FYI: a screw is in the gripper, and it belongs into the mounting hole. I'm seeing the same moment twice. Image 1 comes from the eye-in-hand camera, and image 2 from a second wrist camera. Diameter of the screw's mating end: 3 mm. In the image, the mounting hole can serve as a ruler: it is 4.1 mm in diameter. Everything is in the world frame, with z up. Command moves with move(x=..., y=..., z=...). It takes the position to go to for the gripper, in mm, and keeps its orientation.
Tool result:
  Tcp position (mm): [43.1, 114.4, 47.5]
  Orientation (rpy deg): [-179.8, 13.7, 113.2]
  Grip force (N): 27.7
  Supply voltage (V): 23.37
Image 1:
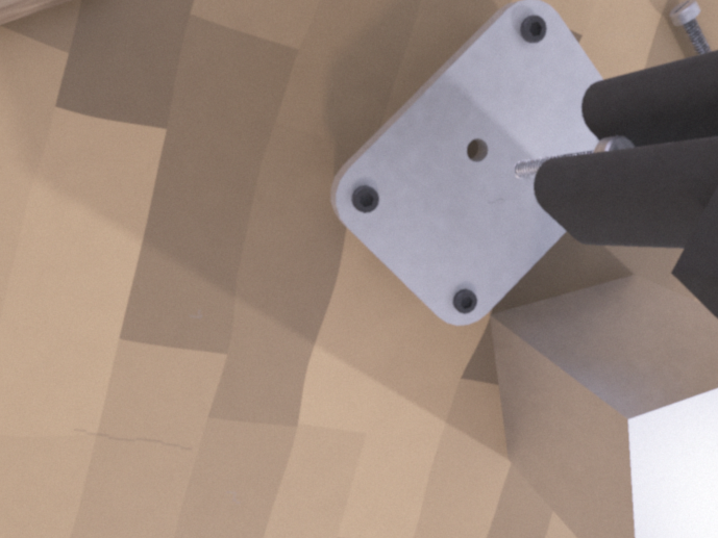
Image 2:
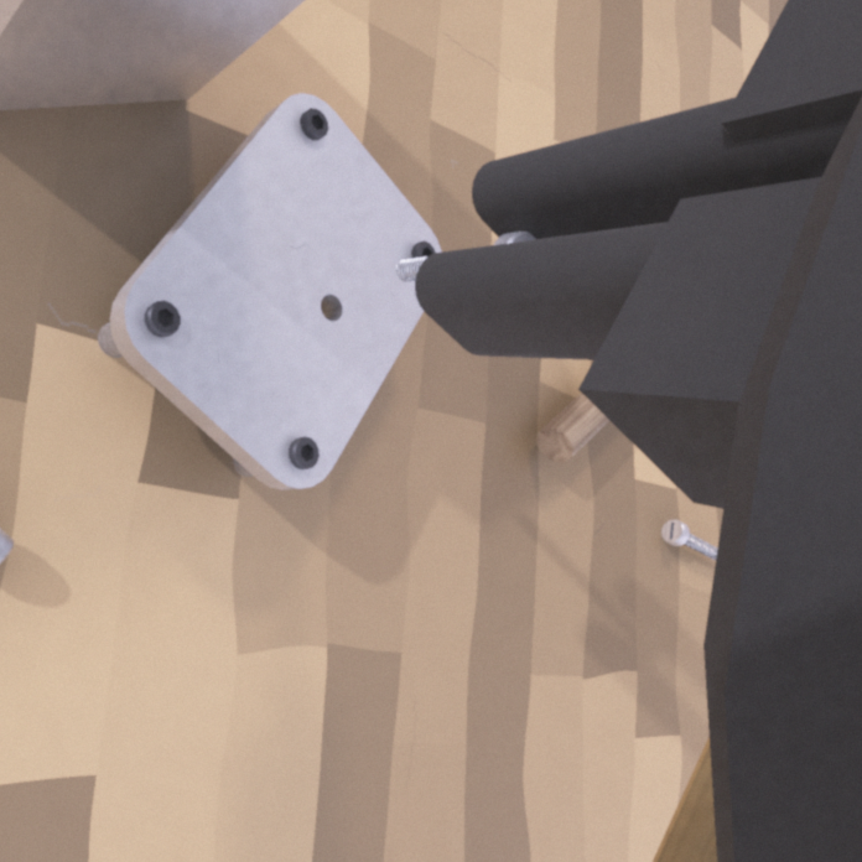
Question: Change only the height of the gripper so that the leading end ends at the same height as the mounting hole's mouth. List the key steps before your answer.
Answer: Now at [43.1, 114.4, 47.5]
Move by [0.0, 0.0, -16.6]
x: 43.1 + 0.0 = 43.1
y: 114.4 + 0.0 = 114.4
z: 47.5 - 16.6 = 30.9
Final answer: move(x=43.1, y=114.4, z=30.9)
